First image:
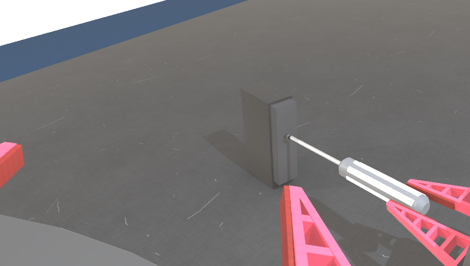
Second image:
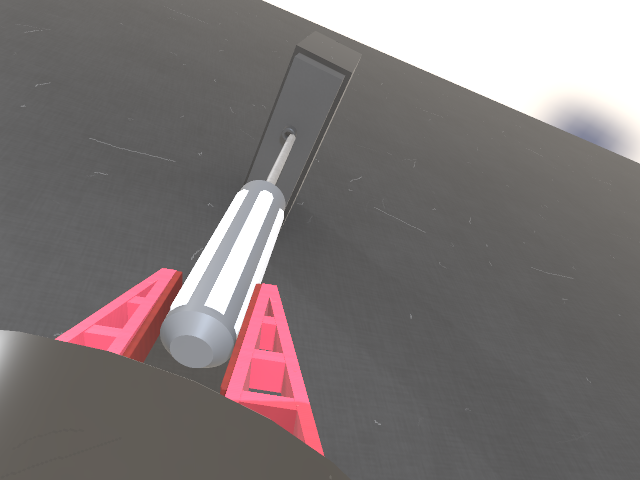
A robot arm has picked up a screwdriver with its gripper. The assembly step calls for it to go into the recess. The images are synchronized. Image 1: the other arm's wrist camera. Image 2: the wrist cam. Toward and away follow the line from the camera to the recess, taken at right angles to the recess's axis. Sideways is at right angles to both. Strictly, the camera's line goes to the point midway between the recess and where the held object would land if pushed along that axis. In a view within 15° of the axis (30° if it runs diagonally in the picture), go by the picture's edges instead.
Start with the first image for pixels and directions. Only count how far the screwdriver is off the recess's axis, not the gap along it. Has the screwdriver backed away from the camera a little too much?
Yes
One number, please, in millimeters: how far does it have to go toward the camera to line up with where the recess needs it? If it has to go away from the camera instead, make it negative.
+1 mm
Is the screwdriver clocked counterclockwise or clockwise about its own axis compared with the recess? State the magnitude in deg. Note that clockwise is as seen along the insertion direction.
Can't tell exactly from this view: probably between 5 degrees clockwise and 27 degrees counterclockwise. A closer look or another angle would help.
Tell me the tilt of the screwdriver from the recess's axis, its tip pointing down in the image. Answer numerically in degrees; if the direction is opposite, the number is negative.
3
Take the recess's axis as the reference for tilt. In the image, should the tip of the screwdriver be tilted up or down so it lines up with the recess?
up
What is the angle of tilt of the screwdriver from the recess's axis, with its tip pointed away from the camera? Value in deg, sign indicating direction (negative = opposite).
-1
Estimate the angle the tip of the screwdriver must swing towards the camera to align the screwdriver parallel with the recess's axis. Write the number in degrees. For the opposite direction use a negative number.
-1
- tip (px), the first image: (291, 137)
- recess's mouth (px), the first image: (289, 137)
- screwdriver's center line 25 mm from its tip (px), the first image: (312, 148)
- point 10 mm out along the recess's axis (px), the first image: (296, 142)
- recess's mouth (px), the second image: (288, 135)
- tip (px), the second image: (291, 137)
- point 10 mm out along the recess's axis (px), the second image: (282, 143)
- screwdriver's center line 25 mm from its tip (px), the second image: (281, 160)
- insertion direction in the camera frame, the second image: [0.17, -0.50, 0.85]
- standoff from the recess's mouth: 0.0 cm
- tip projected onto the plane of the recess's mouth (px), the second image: (292, 137)
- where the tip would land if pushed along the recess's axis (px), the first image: (290, 137)
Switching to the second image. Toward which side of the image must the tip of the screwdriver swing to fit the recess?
Right
